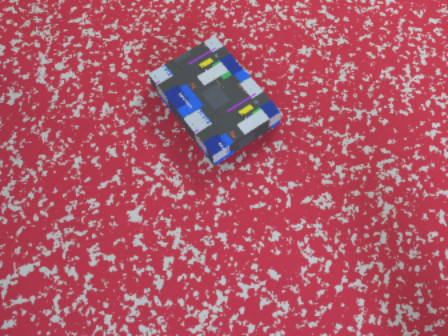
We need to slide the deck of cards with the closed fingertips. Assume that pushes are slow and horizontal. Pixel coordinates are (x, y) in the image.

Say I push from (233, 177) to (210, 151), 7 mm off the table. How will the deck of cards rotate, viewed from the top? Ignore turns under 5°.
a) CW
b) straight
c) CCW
a
